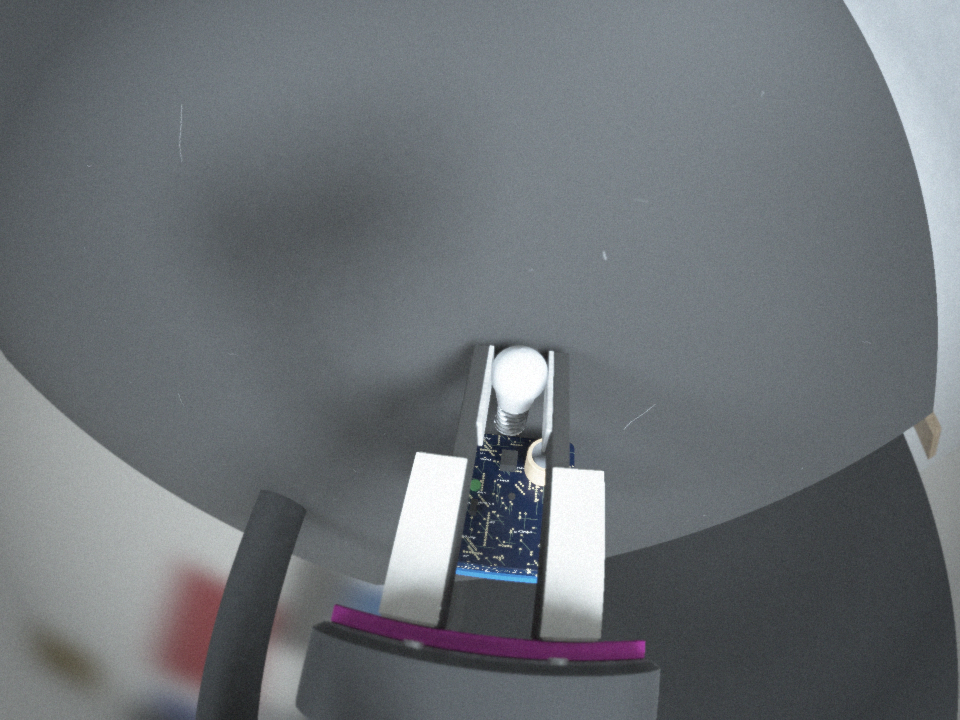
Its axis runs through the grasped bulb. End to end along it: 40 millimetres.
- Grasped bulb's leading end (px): x=509, y=424
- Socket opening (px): x=547, y=454
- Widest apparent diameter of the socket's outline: 32 px
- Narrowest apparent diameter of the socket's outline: 27 px
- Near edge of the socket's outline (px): x=545, y=468
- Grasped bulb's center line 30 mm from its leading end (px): x=519, y=371
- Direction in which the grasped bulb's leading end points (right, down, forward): [-0.09, 0.80, 0.59]
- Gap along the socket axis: 18.9 mm
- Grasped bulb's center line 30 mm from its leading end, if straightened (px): x=514, y=380
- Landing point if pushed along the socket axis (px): x=507, y=446
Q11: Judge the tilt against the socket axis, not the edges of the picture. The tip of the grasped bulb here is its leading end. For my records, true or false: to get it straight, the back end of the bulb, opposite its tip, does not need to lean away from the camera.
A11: True
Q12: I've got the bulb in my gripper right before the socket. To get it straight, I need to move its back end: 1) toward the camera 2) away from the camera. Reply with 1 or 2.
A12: 1
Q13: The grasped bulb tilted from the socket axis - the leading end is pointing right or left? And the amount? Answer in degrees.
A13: Left, 2 degrees
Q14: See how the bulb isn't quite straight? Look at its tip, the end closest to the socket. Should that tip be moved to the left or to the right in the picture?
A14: Right
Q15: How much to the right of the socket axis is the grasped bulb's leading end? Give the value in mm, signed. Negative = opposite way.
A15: -19.6
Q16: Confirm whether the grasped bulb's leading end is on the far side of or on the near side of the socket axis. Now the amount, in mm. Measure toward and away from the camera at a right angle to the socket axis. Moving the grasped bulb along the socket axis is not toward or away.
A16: Far side, 0.2 mm
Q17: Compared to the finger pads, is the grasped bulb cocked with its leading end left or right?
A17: Left
